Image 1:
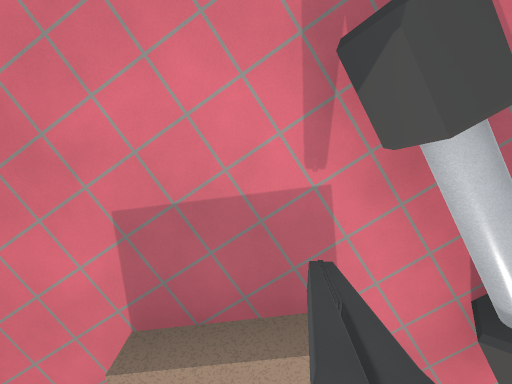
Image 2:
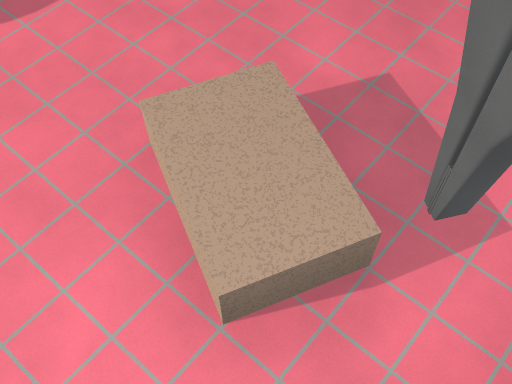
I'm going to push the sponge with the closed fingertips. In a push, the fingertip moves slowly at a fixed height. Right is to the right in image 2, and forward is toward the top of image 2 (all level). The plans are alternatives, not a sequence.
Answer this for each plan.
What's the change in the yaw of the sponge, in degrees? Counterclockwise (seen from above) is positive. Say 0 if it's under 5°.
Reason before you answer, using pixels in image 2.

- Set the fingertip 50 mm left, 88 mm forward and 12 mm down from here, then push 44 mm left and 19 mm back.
Center of mass: (250, 180)
Path: (314, 82) to (232, 108)
Looking along the push, its line passes 50 mm right of the center of mass.
Pushing on the right turns it counterclockwise.
Answer: 22

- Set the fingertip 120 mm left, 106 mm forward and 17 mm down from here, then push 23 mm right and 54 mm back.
Center of mass: (250, 180)
Path: (188, 67) to (226, 141)
Looking along the push, its line passes 1 mm left of the center of mass.
That leaves almost no lever to turn it.
Answer: 0

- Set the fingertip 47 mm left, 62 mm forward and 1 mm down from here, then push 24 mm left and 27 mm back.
Center of mass: (250, 180)
Path: (326, 104) to (279, 146)
The line of the push goes through the center of mass.
That leaves almost no lever to turn it.
Answer: 0
